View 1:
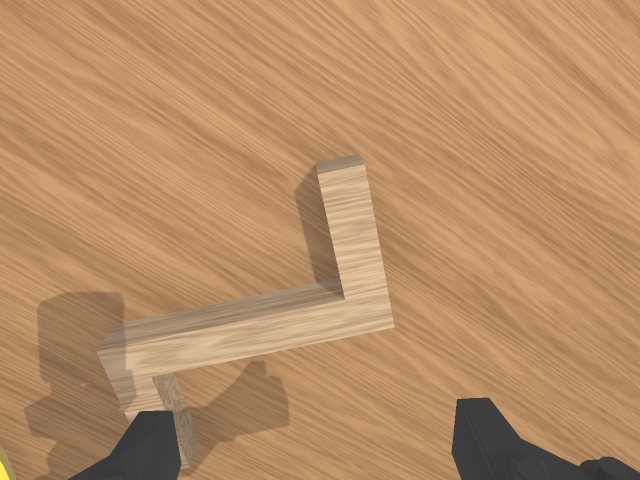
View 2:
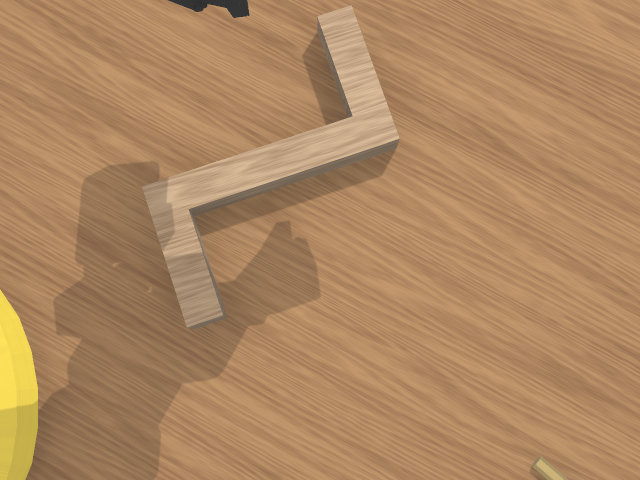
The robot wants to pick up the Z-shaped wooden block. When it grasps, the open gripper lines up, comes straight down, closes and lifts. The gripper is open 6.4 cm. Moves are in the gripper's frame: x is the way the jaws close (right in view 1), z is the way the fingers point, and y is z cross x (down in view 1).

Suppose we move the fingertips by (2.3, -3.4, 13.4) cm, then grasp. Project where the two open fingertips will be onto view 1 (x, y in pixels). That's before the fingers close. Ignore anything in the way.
(289, 163) and (424, 160)

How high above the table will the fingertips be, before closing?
0.7 cm

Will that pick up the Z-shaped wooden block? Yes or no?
Yes

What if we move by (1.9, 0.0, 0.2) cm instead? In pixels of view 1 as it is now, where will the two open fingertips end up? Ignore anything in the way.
(260, 428) and (531, 417)

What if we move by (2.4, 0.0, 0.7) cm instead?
(282, 412) and (541, 402)

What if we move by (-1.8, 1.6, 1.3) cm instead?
(131, 451) and (369, 441)

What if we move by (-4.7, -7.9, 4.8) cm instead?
(6, 72) and (250, 66)

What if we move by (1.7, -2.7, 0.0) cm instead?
(241, 335) and (543, 324)

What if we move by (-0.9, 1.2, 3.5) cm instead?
(182, 385) and (389, 377)
